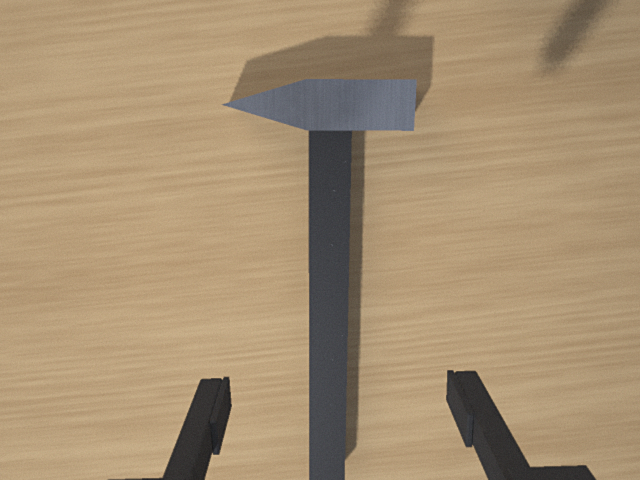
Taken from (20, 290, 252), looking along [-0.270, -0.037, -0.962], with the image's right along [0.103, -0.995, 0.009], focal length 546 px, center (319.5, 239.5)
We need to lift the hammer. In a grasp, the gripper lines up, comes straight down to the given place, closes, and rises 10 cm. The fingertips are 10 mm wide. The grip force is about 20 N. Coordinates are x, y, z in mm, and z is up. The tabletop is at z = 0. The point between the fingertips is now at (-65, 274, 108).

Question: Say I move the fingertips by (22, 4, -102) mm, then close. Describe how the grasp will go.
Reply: It's held firmly, and lifts cleanly.

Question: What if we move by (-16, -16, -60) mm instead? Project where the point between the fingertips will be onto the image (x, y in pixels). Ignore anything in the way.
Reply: (367, 347)

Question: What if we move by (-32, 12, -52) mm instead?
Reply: (295, 385)
